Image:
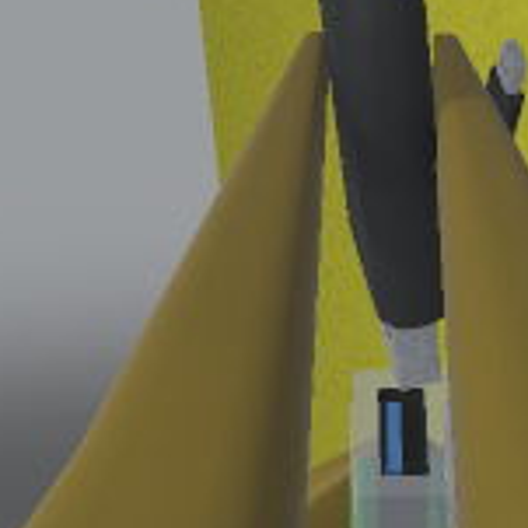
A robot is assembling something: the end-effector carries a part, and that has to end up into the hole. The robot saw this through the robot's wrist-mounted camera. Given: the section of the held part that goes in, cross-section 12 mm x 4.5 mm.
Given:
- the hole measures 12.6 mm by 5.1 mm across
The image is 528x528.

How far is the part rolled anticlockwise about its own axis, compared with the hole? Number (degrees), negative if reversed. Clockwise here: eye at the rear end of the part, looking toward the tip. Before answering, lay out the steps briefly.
Across its tip, its midline runs from (386, 349) to (428, 340)
Matched to the hole, that would run from (386, 346) to (429, 343)
So it's rolled about 11° anticlockwise
=> +11

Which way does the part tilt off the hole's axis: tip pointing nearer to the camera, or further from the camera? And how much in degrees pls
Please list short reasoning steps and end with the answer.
If it were straight, the part would be seen about 46° from end-on
It's seen about 42° from end-on
Its rear end leans 46 - 42 = 4° nearer to the camera, so its tip points further from the camera
=> 4 degrees further

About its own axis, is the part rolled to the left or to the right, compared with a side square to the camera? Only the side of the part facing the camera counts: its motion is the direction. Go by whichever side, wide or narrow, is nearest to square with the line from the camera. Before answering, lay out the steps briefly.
Across its tip, its midline runs from (386, 349) to (428, 340)
Square to the camera, that would run from (386, 347) to (429, 342)
So it's rolled about 8° to the right
=> Right

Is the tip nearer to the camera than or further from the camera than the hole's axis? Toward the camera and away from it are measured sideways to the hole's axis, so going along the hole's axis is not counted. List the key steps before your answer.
Tip at (407, 344), hole at (403, 430)
Gap along the axis ≈ 10.9 mm
Pushed straight in, it lands at (405, 418)
Its miss has a component of 12.2 px further from the camera
Scale that way ≈ 6.89 px/mm
Offset = 12.2 / 6.89 = 1.8 mm
=> Further

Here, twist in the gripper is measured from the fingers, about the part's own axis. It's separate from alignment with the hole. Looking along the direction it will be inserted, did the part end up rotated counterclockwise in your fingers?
Yes

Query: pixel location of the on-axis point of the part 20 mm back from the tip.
(392, 205)

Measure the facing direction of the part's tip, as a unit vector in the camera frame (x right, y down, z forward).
[0.07, 0.76, 0.65]

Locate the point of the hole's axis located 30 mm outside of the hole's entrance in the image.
(411, 213)

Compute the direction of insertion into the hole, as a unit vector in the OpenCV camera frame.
[-0.03, 0.80, 0.59]
